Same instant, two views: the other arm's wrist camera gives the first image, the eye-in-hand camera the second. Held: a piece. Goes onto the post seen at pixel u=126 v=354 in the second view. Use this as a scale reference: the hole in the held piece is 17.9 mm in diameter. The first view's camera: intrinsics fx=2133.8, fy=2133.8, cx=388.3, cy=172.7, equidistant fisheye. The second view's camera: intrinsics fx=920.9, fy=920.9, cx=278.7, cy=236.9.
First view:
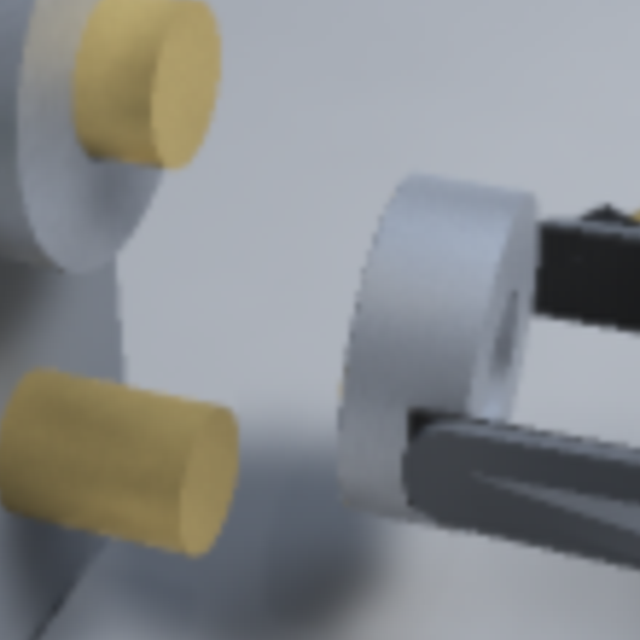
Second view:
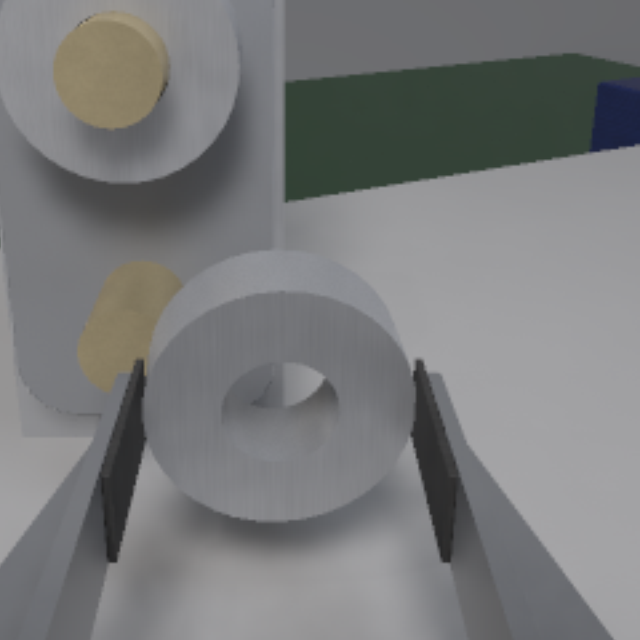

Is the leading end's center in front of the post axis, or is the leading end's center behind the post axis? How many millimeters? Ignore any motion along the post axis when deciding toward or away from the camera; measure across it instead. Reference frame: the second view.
in front, 9.4 mm
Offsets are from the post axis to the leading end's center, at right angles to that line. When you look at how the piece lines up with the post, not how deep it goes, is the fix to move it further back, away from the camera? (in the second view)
Yes
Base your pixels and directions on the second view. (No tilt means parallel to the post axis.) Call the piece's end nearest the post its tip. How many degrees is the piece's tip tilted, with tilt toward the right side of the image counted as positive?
-4°
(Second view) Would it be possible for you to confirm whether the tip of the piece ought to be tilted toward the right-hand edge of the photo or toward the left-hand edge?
It ought to be tilted toward the right-hand edge.
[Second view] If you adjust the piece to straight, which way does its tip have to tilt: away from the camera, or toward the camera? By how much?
Away from the camera, 2 degrees
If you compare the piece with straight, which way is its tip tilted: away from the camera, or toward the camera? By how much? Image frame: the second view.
Toward the camera, 2 degrees
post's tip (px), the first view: (210, 481)
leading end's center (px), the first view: (383, 340)
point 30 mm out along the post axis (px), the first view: (466, 535)
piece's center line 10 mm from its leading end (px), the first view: (465, 356)
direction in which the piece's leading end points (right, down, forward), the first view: [-0.96, -0.17, 0.20]
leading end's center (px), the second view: (274, 362)
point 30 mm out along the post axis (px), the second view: (94, 451)
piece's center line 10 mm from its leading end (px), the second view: (278, 396)
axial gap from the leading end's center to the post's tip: 11.5 mm
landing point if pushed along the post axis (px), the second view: (275, 330)
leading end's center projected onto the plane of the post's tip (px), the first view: (292, 324)
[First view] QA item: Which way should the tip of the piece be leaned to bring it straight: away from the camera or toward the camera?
The tip should be leaned 5° away from the camera.
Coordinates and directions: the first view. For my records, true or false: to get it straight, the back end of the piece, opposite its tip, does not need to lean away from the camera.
True
